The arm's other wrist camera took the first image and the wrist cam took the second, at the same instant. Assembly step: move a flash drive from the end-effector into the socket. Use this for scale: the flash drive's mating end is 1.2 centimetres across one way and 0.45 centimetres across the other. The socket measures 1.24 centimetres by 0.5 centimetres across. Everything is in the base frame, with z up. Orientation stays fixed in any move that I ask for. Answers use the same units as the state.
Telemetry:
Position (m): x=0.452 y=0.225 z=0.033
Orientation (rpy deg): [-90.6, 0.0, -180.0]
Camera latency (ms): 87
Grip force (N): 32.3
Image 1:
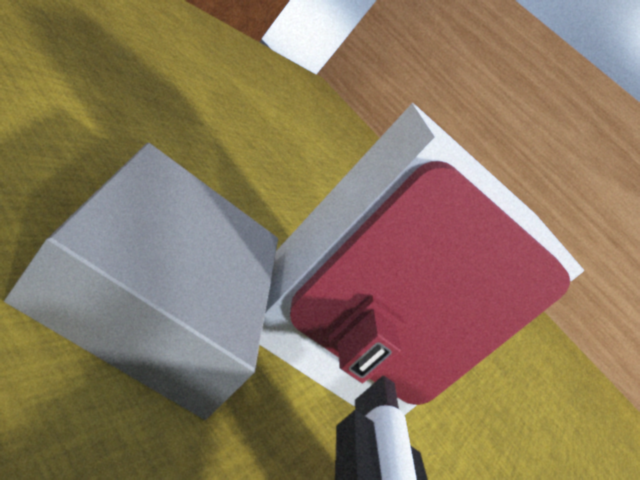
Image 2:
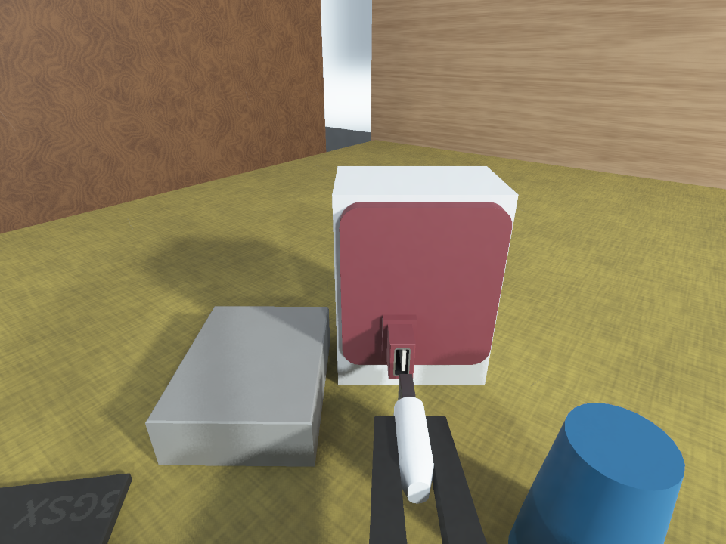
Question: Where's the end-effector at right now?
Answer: x=0.452 y=0.225 z=0.033
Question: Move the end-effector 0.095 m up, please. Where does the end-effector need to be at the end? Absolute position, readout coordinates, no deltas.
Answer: x=0.452 y=0.225 z=0.128
